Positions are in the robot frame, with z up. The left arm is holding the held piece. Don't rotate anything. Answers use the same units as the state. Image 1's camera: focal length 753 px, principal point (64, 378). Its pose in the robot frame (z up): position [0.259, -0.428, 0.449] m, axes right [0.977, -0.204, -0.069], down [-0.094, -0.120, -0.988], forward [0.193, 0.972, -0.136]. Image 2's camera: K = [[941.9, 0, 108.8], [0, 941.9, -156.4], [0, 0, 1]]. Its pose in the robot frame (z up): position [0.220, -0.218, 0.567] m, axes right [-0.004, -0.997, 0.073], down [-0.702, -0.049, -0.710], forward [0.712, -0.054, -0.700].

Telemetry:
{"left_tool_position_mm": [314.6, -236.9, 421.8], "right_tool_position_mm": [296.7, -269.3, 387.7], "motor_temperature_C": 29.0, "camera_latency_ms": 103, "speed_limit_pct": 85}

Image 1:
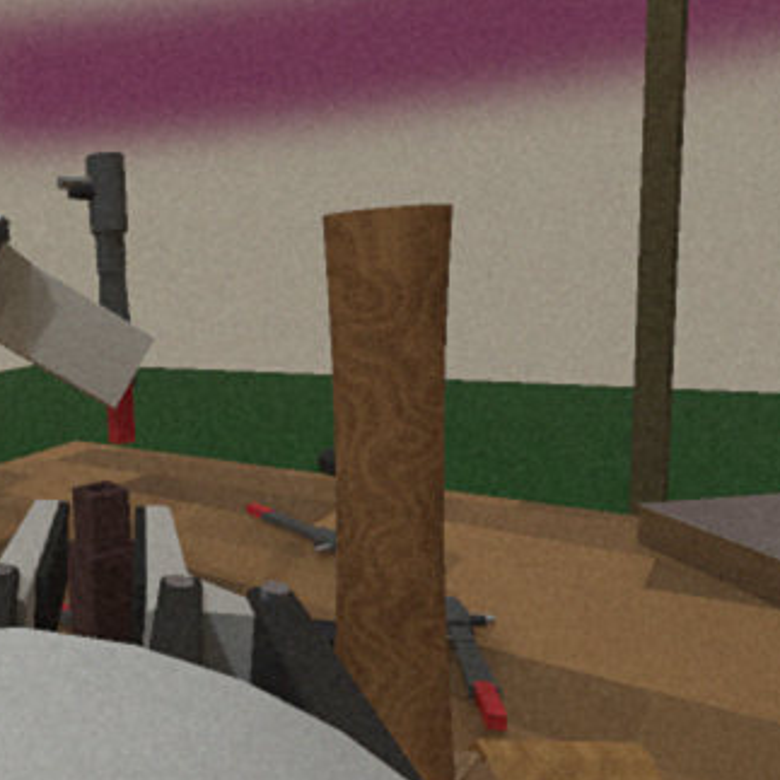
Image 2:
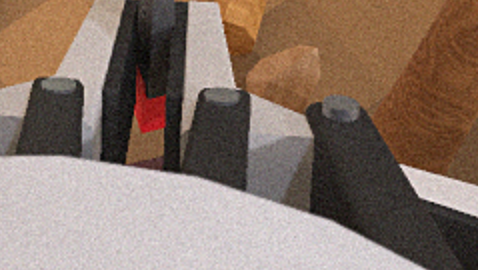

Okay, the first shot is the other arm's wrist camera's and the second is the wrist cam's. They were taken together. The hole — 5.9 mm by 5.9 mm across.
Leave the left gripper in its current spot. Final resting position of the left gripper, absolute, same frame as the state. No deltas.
[314.6, -236.9, 421.8]
